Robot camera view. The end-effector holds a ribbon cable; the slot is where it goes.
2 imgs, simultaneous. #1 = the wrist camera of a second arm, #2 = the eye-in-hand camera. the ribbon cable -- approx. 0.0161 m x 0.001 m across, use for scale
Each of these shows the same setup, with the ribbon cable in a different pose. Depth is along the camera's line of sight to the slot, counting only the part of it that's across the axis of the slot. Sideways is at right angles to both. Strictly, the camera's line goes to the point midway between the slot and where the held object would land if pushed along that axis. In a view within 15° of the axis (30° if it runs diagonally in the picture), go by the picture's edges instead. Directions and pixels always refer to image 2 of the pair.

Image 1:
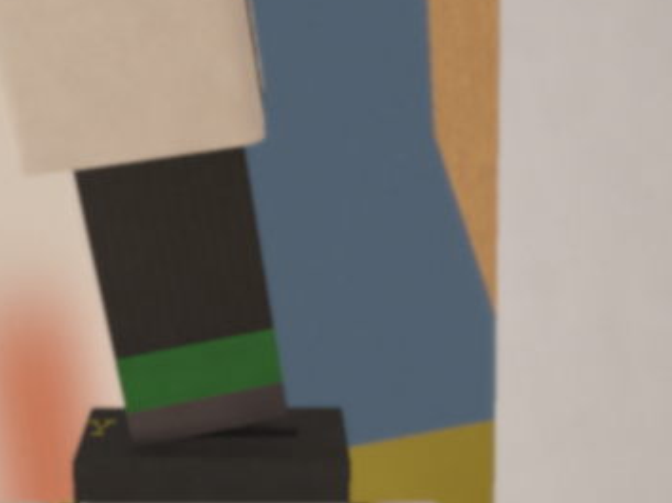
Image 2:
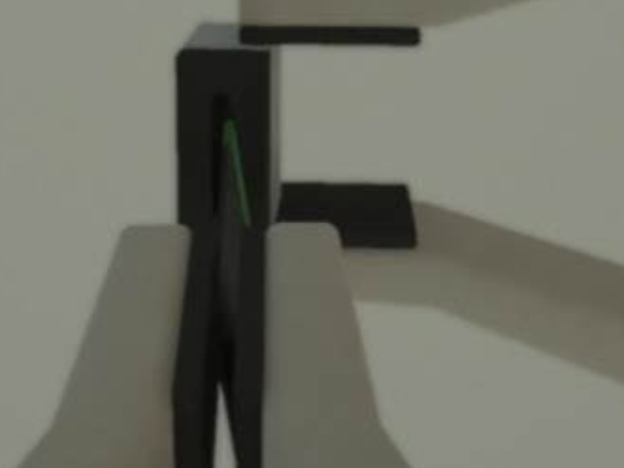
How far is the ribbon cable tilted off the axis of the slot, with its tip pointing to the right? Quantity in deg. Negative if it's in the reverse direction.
-8
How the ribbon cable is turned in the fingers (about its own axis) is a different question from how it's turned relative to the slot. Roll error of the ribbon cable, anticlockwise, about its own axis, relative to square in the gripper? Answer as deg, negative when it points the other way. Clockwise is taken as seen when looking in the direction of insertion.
+8
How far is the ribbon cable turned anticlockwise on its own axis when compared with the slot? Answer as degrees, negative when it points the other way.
+8
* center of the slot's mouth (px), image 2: (220, 155)

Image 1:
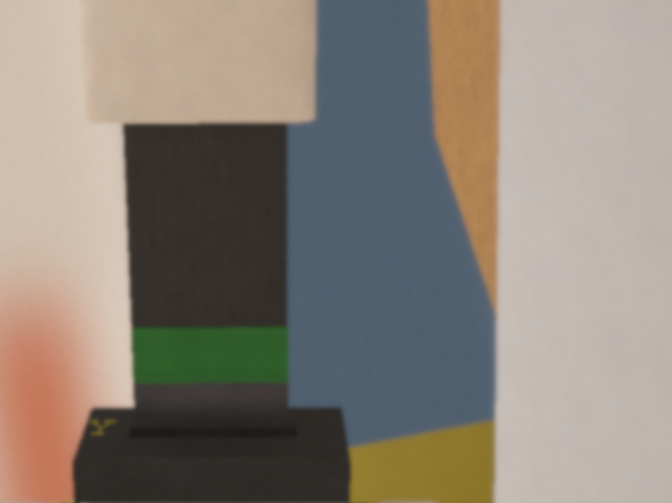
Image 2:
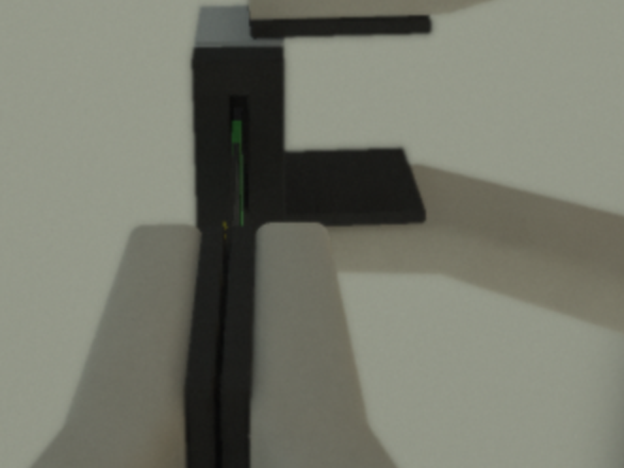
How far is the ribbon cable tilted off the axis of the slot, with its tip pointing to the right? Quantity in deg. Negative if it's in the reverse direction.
0
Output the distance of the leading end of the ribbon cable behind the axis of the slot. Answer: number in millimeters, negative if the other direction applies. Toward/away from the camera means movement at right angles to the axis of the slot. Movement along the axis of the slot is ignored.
+0.3
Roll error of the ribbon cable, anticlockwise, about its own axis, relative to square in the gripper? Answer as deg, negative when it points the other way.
0
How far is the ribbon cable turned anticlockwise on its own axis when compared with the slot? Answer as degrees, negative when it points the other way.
0
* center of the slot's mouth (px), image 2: (239, 153)
